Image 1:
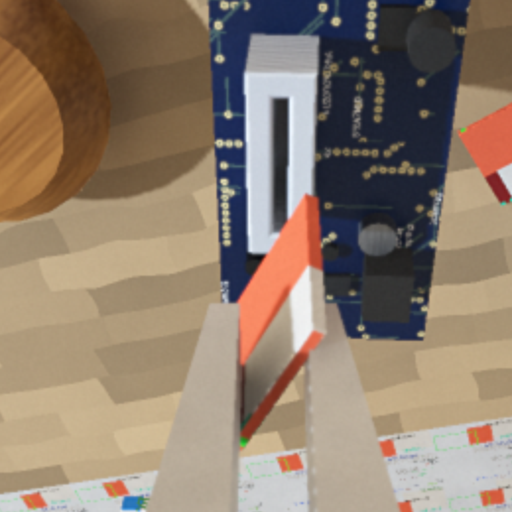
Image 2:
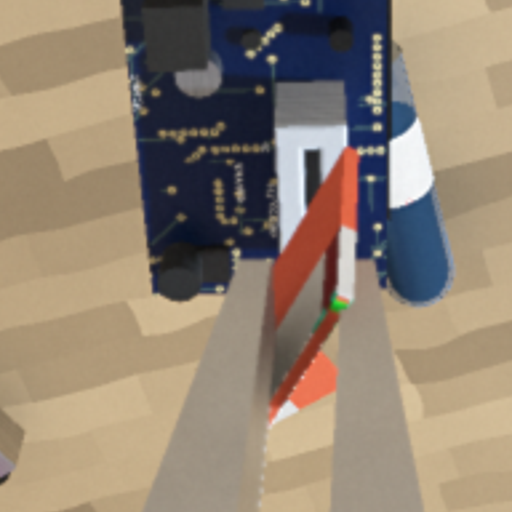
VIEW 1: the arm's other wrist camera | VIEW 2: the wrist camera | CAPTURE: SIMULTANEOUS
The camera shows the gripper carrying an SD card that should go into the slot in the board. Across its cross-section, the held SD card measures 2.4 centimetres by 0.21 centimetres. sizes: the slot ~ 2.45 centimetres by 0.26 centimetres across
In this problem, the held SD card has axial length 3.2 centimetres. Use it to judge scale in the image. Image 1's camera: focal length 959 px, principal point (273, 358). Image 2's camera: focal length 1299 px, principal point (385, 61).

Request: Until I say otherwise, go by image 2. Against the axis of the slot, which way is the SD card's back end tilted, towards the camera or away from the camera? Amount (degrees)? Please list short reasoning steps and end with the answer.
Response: If it were straight, the SD card would be seen about 35° from end-on
It's seen about 36° from end-on
Its back end leans 36 - 35 = 1° away from the camera, so its leading end points towards the camera
=> Away, 1°
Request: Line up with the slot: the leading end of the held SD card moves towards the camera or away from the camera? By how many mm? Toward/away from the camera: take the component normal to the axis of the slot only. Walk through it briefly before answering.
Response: Image 2: leading end at (314, 209), slot at (313, 217)
Image 1: leading end at (274, 253), slot at (280, 171)
Let g be the gap along the axis, d the offset away from image 2's camera, and s the offset to the right in image 2
s ≈ 0.2 mm
In image 2 it looks -1.2 mm out along the axis: 0.58 g + 0.81 d = -1.2
In image 1 it looks 12.8 mm out along the axis: 0.51 g - 0.86 d + 0.05 s = 12.8
Solving: g = 10.2 mm, d = -8.8 mm
=> Away, 8.8 mm
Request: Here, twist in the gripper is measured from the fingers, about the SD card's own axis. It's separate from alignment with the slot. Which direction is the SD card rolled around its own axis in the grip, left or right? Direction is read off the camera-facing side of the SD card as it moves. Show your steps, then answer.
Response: Across its leading end, its midline runs from (308, 207) to (321, 212)
Square in the fingers, that would run from (307, 209) to (321, 209)
So it's rolled about 27° right
=> Right
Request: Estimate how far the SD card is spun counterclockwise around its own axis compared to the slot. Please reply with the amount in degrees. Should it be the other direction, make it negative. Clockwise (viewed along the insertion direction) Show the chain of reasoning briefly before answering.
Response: Across its leading end, its midline runs from (308, 207) to (321, 212)
Matched to the slot, that would run from (307, 209) to (321, 209)
So it's rolled about 27° clockwise
=> -27
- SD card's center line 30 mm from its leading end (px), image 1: (275, 383)
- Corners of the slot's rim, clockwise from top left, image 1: (272, 99), (289, 99), (288, 235), (272, 235)
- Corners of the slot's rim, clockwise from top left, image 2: (302, 151), (320, 150), (323, 280), (307, 281)
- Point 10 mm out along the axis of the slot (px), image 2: (313, 257)
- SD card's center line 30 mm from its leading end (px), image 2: (303, 352)
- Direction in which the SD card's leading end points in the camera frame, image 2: [0.00, -0.49, 0.87]
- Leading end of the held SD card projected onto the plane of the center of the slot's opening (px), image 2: (314, 170)
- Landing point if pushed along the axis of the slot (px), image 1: (277, 217)
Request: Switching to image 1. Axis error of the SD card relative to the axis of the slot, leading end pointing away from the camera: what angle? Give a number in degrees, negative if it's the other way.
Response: 1
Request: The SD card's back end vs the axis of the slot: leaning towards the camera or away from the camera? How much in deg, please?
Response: Towards, 1°
